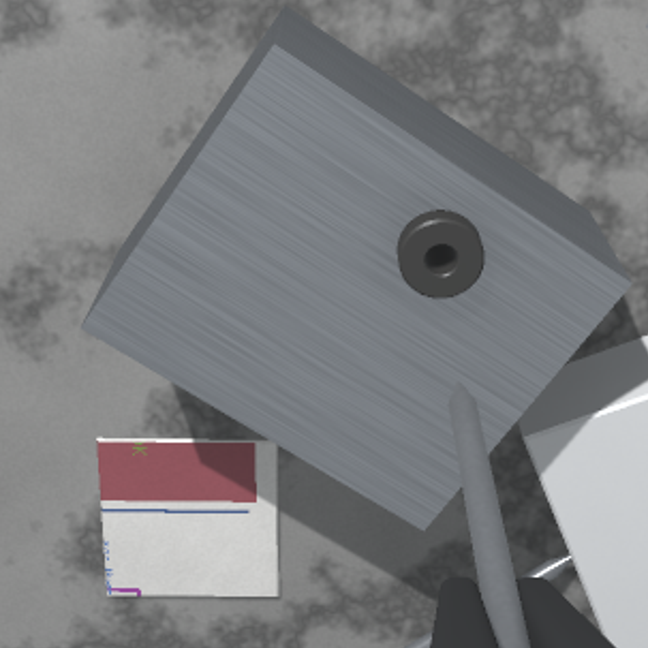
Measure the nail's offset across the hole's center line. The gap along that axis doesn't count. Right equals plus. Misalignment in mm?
-1.2 mm
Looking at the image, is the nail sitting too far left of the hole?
Yes
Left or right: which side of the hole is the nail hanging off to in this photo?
left
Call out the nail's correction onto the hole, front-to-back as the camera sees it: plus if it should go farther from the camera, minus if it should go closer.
-5.8 mm
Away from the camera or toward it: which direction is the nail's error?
Away from the camera.
